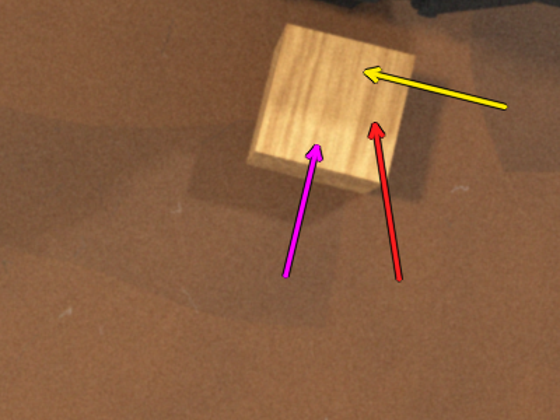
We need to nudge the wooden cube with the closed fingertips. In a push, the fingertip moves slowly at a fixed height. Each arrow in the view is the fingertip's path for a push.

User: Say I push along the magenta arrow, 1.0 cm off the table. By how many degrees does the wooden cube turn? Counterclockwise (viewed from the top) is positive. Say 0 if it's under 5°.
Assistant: 0
